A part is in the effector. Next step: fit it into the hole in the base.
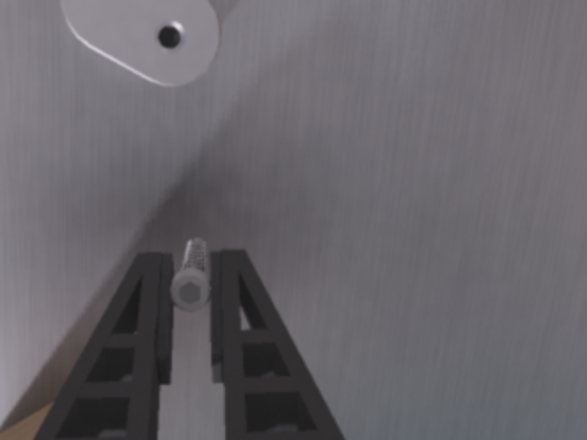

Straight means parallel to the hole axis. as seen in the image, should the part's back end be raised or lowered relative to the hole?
it should be lowered.
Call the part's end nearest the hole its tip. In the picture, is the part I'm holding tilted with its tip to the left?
No
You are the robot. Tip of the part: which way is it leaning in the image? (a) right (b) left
a
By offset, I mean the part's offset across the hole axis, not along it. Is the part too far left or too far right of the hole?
right
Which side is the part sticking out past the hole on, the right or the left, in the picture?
right
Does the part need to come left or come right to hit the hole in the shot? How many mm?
Left, 4 mm
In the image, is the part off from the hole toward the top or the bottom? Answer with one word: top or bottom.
bottom
